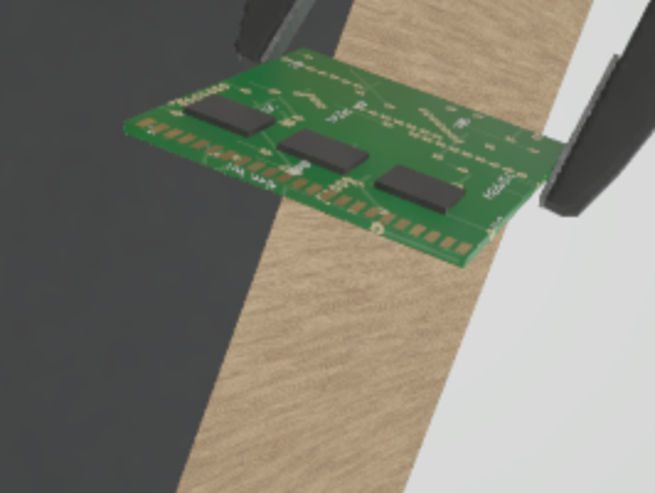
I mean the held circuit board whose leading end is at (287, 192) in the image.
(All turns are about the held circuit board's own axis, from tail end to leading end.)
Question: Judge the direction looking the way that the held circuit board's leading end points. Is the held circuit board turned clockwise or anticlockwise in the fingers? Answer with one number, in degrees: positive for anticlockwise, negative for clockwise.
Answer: -5
